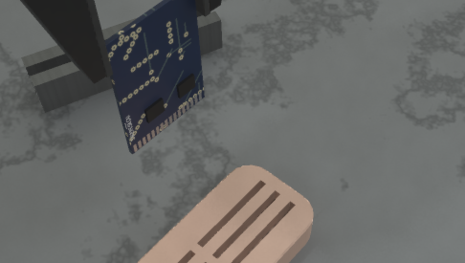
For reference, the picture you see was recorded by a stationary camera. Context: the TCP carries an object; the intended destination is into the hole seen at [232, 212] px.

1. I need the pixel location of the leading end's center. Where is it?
[168, 123]

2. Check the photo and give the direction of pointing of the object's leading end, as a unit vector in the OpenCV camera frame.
[-0.02, 0.52, 0.85]

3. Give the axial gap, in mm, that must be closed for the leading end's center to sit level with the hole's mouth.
26.2 mm

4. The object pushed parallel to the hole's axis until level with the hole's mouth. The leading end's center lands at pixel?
[175, 166]

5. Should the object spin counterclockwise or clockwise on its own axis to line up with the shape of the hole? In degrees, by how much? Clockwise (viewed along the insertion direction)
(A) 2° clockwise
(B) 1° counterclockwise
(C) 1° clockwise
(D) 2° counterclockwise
D

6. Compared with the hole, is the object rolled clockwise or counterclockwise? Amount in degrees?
Clockwise, 2°

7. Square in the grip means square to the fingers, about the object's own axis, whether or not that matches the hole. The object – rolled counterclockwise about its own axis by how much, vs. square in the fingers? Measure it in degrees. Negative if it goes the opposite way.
5

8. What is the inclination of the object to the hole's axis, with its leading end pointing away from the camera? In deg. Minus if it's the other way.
-1

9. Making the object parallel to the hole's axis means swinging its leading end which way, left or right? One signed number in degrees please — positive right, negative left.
0

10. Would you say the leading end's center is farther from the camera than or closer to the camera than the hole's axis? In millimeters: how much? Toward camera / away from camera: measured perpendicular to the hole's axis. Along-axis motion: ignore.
Farther, 22.2 mm

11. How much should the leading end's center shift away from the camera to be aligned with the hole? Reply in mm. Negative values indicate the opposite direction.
-22.2
